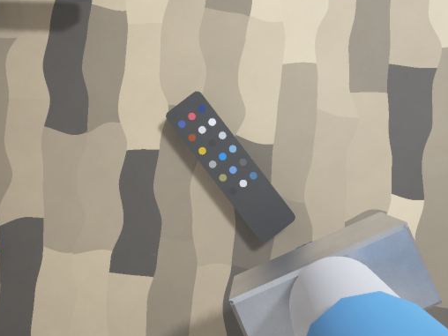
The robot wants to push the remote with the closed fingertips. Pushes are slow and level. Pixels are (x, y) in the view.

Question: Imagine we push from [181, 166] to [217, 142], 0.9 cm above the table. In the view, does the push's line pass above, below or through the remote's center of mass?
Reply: Above it

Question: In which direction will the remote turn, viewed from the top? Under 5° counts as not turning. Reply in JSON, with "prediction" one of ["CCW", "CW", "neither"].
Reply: {"prediction": "CW"}
